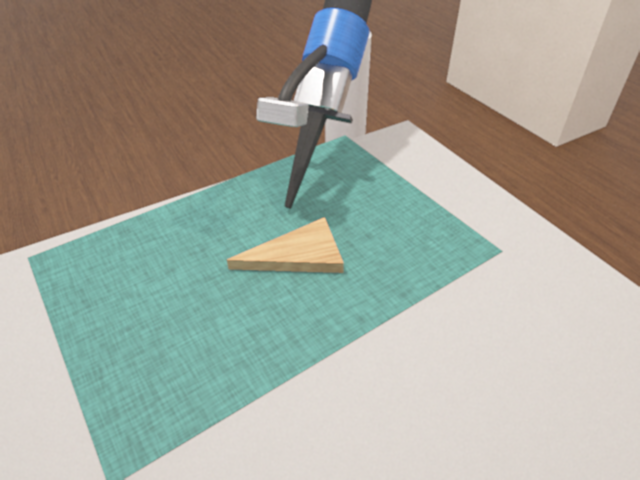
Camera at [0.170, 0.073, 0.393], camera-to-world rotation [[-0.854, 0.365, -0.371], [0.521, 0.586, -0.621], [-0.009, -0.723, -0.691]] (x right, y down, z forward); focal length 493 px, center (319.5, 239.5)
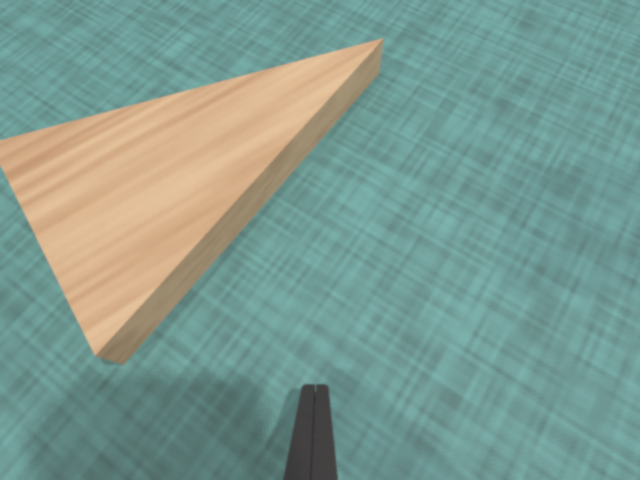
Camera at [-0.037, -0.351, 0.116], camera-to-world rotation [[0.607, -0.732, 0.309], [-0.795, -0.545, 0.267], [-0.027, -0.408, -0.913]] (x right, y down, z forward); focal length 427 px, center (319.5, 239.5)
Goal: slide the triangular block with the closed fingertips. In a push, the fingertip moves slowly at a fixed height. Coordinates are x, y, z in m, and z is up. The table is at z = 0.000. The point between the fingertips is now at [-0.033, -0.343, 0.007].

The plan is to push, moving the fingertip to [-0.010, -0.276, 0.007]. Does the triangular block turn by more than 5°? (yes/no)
no
